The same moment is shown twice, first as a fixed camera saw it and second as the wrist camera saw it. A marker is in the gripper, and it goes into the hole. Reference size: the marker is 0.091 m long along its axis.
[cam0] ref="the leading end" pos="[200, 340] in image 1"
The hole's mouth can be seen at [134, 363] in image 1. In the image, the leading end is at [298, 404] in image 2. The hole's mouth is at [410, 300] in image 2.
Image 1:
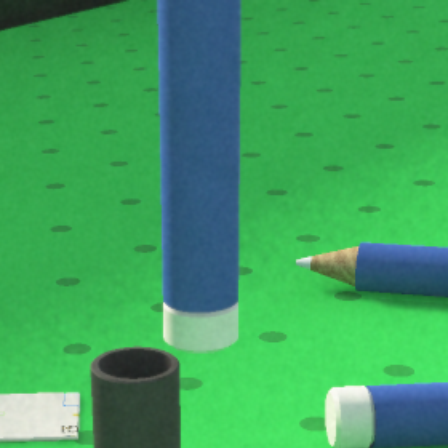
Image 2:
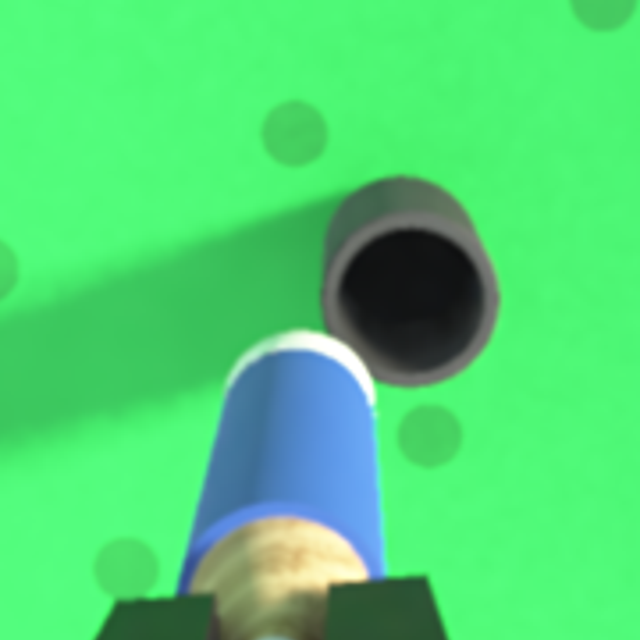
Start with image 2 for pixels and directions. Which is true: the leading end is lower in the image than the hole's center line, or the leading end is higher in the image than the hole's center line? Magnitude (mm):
9.3 mm lower
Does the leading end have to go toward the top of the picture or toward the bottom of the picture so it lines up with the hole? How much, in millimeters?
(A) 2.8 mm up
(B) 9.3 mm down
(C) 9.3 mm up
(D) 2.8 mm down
C
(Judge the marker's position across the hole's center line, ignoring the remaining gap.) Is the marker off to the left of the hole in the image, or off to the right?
It's off to the left.
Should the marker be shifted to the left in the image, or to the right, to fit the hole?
It should be shifted to the right.
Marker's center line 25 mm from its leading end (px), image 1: [200, 223]
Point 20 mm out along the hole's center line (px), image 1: [132, 274]
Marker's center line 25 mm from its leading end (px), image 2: [294, 459]
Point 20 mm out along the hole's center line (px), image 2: [417, 333]
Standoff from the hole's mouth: 7.5 mm
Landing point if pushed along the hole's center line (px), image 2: [300, 389]
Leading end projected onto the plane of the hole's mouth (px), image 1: [200, 374]
